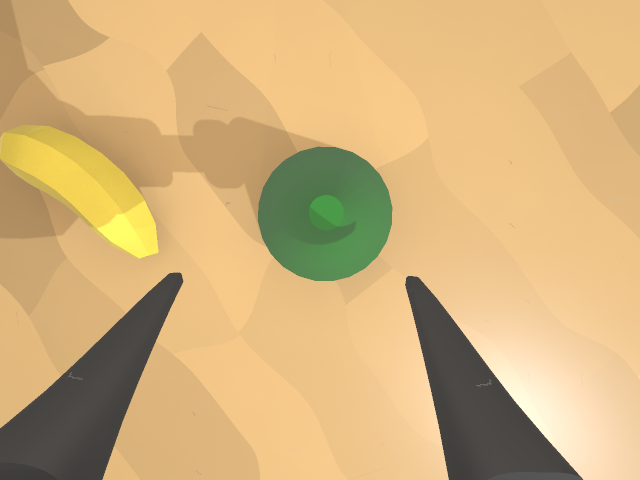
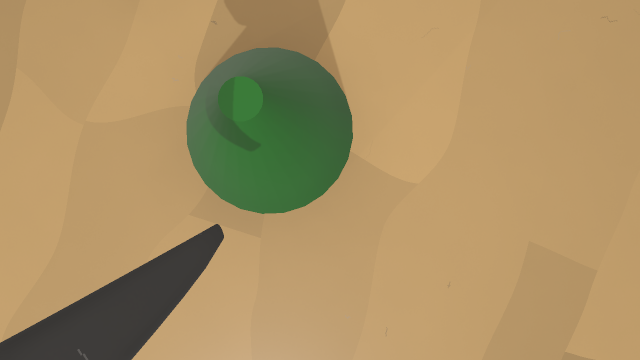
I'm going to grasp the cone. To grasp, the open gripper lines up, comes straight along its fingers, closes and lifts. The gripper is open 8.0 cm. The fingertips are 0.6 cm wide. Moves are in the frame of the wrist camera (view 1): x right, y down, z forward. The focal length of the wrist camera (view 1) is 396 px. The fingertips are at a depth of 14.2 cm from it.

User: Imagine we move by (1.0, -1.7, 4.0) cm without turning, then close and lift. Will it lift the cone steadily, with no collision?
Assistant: No

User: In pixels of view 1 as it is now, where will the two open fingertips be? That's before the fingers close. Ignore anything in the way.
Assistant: (234, 233) and (409, 236)

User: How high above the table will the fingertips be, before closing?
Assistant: 5.3 cm

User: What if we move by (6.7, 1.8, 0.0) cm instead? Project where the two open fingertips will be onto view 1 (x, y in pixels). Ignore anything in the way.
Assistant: (369, 327) and (593, 330)

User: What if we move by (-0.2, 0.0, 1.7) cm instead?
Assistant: (192, 273) and (391, 276)

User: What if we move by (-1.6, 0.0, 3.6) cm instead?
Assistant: (174, 270) and (352, 272)

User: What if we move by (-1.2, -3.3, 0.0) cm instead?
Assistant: (149, 186) and (372, 189)

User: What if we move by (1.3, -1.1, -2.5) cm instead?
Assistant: (196, 247) and (466, 251)

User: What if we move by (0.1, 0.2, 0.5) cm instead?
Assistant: (190, 281) and (406, 284)

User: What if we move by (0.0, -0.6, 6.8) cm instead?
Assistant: (226, 255) and (378, 257)

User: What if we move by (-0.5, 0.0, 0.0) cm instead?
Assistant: (167, 277) and (390, 281)
